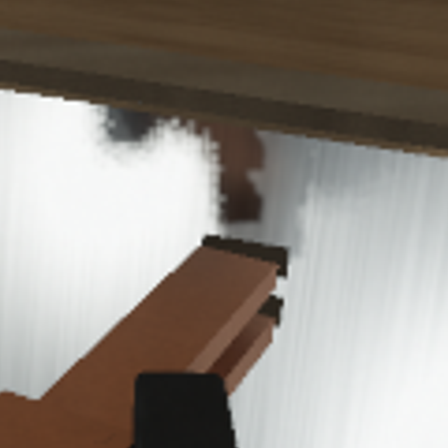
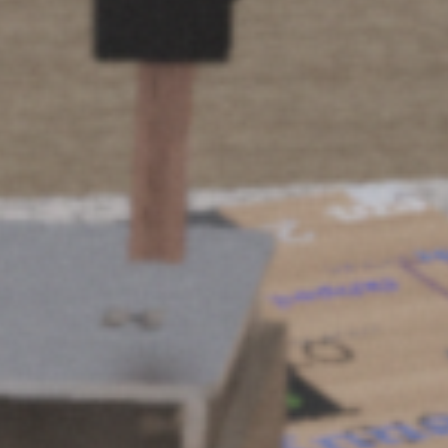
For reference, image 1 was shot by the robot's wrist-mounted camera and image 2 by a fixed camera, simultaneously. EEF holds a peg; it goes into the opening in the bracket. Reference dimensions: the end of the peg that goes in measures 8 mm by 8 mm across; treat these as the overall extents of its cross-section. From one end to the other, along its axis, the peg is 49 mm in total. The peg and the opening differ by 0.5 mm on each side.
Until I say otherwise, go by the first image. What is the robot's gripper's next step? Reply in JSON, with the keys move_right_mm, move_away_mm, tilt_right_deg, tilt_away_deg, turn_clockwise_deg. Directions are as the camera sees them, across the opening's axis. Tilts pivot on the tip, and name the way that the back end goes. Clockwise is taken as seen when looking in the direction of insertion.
{"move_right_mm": 0.4, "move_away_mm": 3.2, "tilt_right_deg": 15, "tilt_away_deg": -2, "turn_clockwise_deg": 3}

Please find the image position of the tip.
[235, 292]

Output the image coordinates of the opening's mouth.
[241, 280]

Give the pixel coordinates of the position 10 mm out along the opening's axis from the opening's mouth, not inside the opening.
[232, 326]

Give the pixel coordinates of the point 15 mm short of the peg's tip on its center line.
[173, 362]

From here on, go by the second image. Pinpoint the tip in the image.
[156, 261]

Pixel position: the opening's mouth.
[133, 318]

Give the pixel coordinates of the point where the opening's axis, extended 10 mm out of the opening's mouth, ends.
[135, 257]

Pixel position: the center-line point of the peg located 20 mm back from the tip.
[162, 132]

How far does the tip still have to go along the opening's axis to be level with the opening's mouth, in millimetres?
9.4 mm

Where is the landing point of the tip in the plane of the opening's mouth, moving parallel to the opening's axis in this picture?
[154, 319]

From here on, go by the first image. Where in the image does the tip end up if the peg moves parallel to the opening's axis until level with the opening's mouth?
[243, 251]

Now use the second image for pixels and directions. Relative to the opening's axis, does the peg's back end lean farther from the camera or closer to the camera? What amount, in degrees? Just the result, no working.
15° farther
